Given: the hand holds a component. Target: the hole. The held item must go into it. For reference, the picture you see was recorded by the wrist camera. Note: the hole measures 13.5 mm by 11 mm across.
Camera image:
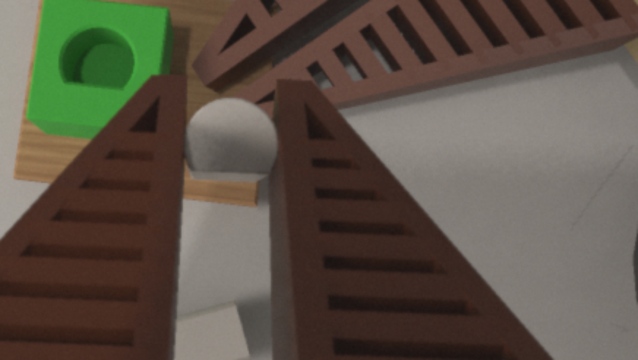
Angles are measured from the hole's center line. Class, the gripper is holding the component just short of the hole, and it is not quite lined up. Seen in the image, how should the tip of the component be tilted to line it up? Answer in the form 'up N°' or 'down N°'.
down 3°
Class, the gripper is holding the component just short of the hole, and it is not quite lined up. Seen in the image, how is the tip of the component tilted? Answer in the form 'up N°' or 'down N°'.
up 3°
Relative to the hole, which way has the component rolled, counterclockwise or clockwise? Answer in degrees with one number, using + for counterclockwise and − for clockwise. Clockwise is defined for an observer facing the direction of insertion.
4
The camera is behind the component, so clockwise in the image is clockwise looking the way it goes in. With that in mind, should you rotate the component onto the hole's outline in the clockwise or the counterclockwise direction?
Rotate it in the clockwise direction.
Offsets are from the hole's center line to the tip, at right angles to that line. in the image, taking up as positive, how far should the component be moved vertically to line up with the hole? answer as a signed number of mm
+21.0 mm
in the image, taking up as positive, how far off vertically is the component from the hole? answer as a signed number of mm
-21.0 mm
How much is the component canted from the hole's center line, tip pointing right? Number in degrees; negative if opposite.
-1
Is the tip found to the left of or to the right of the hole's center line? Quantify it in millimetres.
23.3 mm right
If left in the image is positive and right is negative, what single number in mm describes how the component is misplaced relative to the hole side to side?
-23.3 mm
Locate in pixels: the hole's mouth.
(97, 62)
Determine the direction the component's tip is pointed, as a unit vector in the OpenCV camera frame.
[0.00, 0.13, 0.99]
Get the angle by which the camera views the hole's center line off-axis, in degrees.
13
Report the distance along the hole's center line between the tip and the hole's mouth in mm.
Unclear when looking along the axis: roughly 12 to 33 mm. A side view would help.
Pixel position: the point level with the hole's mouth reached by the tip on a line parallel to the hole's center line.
(223, 175)
